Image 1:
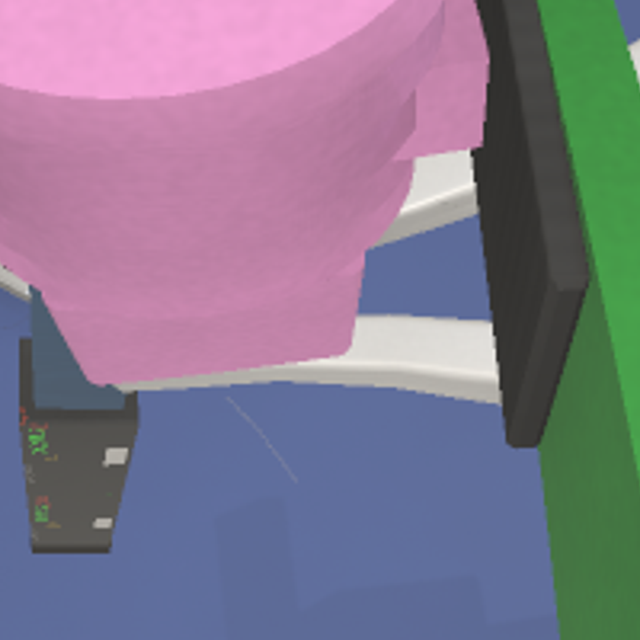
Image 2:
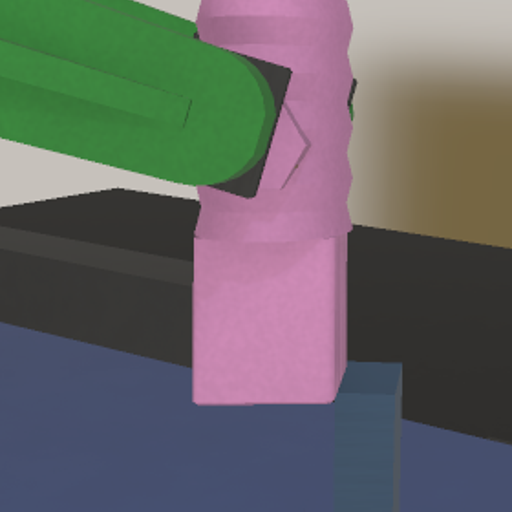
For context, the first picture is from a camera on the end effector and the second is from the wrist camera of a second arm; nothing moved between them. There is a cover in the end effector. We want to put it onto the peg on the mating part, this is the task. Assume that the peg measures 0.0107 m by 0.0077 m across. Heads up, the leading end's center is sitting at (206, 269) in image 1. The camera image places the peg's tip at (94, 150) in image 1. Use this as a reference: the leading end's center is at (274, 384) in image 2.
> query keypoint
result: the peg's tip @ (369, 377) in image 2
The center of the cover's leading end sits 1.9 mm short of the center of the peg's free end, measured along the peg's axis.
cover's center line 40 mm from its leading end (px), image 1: (163, 9)
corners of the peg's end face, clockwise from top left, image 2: (346, 361), (402, 363), (395, 394), (334, 392)
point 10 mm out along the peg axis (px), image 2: (371, 304)
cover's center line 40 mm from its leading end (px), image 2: (276, 65)
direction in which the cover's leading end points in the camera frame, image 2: [0.00, 1.00, -0.01]
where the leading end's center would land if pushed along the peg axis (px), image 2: (274, 399)
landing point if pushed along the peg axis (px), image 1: (203, 278)

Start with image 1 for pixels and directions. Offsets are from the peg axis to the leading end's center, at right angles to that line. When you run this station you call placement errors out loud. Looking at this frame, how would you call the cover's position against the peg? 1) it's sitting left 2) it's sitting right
2

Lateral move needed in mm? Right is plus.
-10 mm

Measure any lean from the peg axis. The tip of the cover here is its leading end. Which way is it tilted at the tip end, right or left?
right

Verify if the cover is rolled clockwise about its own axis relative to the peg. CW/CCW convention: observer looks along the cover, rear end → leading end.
no

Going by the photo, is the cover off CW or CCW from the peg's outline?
It's off 3° CCW.

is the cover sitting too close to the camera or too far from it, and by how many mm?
too close to the camera, 9 mm

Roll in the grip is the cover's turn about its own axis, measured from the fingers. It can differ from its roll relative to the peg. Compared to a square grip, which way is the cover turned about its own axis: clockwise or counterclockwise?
counterclockwise

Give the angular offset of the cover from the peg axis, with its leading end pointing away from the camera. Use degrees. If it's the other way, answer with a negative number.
3

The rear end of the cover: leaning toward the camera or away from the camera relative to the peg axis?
toward

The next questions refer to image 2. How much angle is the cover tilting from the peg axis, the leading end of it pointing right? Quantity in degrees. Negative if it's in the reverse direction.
0

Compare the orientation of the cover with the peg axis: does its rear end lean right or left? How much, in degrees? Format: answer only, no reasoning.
0°
